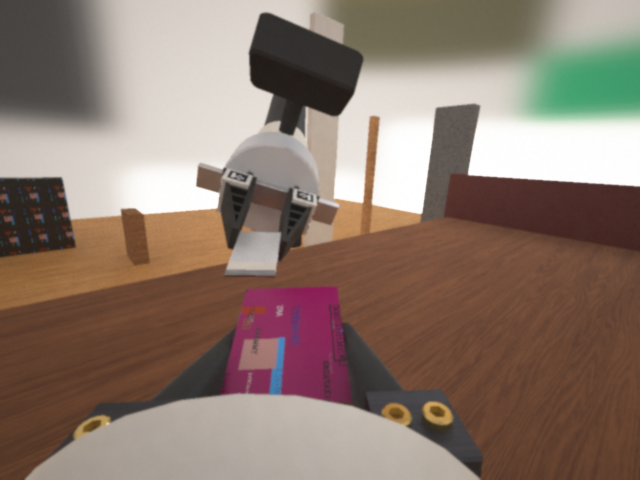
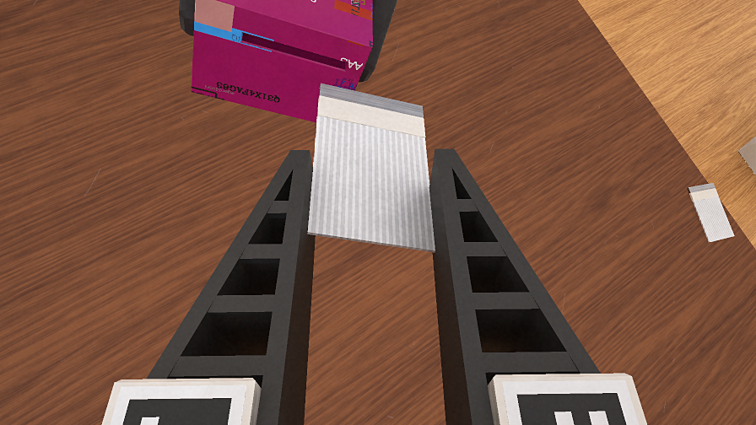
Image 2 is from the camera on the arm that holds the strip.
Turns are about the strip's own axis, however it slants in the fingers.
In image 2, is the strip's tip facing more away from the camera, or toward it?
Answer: Away

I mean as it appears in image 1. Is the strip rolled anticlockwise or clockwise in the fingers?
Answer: Anticlockwise
